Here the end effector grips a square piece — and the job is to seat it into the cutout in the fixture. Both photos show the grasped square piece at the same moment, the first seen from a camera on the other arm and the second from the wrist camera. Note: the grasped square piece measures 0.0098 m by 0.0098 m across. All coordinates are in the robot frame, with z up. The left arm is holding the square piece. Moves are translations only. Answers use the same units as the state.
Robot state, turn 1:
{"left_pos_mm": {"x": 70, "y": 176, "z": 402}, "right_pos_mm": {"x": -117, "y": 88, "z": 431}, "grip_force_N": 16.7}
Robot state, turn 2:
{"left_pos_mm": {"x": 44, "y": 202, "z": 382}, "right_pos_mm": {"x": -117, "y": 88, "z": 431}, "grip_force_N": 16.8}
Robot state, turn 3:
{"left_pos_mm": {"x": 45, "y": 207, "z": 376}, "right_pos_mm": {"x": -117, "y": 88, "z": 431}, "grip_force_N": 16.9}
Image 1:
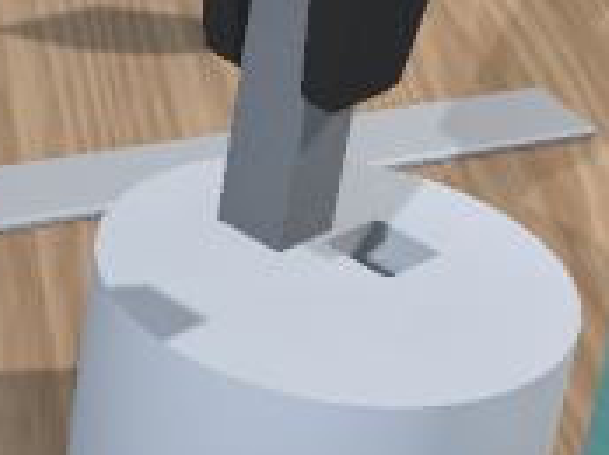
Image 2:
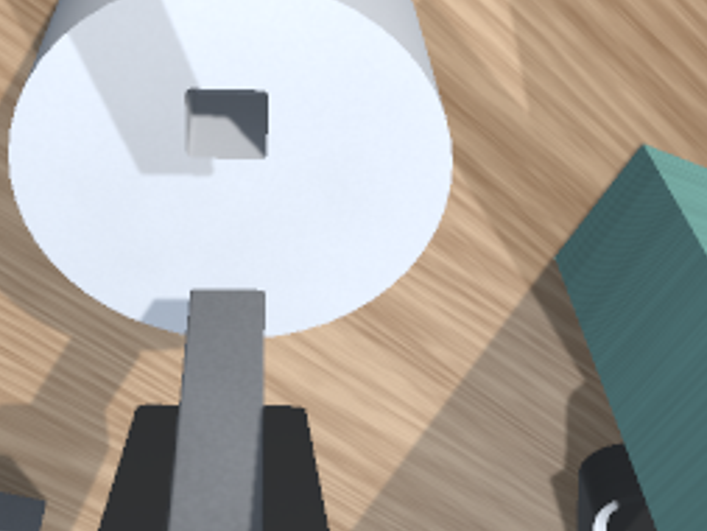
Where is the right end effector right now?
{"x": -117, "y": 88, "z": 431}
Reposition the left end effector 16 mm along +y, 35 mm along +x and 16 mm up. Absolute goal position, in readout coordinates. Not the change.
{"x": 80, "y": 223, "z": 392}
